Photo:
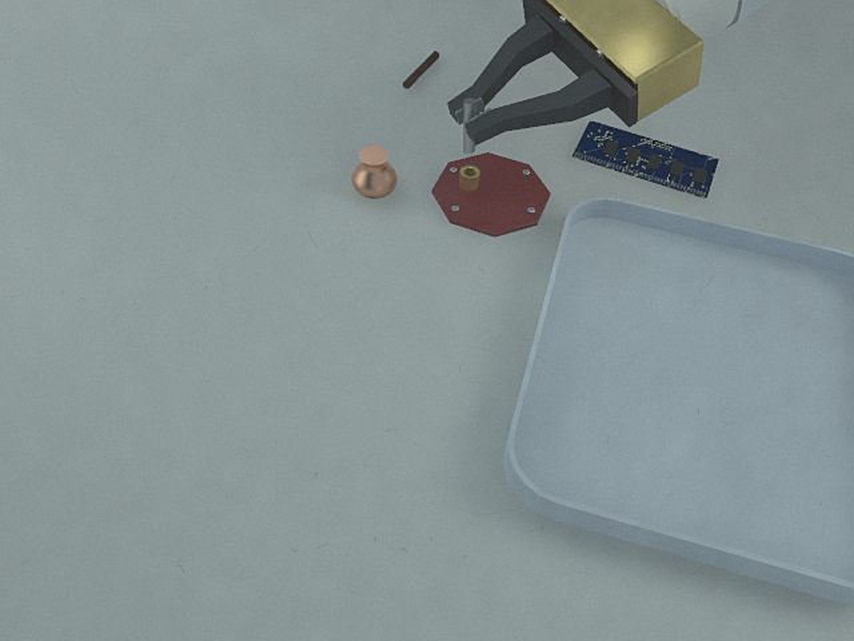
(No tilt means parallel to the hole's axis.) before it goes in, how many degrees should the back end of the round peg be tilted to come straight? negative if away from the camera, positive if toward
+9°

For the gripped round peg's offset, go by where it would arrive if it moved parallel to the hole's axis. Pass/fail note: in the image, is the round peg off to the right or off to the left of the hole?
Off to the left

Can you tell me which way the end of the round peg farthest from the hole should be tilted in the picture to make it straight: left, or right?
Right

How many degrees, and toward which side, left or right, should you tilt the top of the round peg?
5 degrees, right
